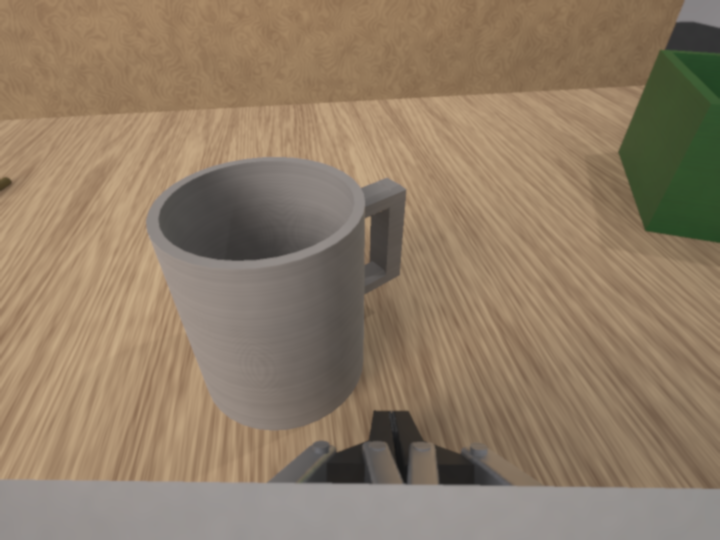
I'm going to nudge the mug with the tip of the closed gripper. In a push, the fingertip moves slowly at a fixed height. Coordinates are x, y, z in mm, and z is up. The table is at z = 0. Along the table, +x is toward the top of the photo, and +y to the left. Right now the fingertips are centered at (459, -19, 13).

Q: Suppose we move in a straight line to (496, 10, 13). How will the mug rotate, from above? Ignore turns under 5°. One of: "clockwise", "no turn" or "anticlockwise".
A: no turn
